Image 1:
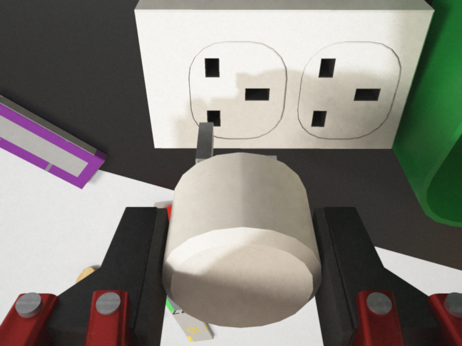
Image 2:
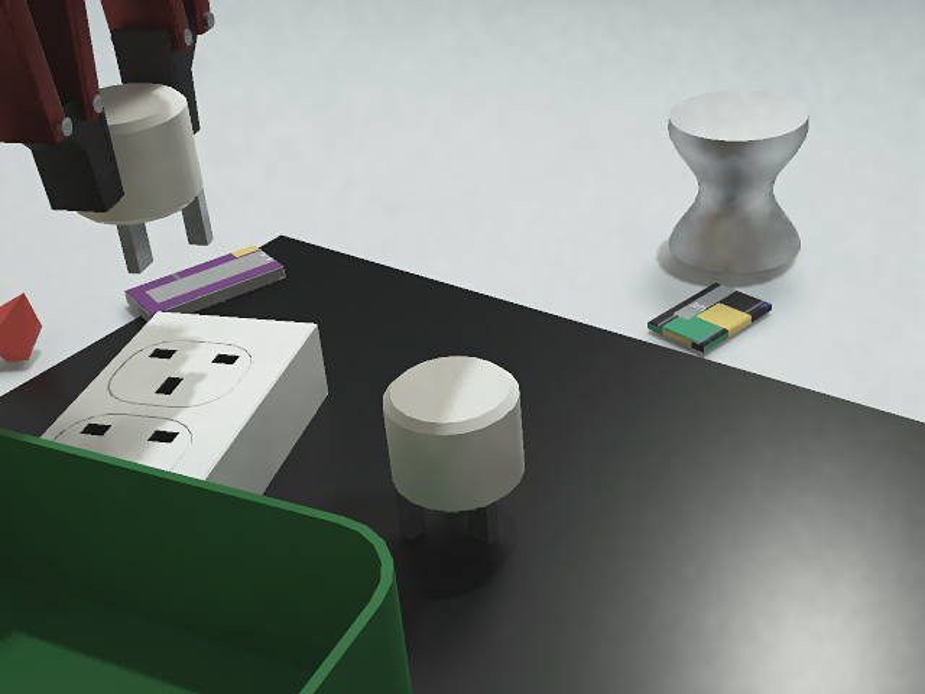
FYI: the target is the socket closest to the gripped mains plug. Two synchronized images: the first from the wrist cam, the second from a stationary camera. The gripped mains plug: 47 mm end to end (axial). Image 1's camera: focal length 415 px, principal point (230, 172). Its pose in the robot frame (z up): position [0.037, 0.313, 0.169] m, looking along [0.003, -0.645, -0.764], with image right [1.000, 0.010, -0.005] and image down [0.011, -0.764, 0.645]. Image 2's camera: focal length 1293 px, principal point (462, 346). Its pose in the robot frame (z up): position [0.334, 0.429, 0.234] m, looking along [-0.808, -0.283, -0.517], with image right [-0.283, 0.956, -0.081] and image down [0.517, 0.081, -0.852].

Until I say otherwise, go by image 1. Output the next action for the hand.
It's lined up and straight, so push it straight in.
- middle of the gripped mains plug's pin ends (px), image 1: (238, 159)
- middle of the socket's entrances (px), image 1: (237, 94)
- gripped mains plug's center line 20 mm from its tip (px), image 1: (239, 205)
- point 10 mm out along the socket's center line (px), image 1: (237, 108)
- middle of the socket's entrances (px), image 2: (180, 372)
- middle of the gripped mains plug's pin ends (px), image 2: (153, 256)
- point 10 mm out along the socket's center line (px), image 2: (173, 344)
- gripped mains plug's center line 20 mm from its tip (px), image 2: (138, 193)
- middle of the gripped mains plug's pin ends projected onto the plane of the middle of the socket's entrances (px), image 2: (180, 372)
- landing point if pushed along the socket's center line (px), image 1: (237, 94)
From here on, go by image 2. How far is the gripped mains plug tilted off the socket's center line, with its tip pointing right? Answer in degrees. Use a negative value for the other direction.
0
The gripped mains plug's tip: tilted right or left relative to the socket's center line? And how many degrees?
0°
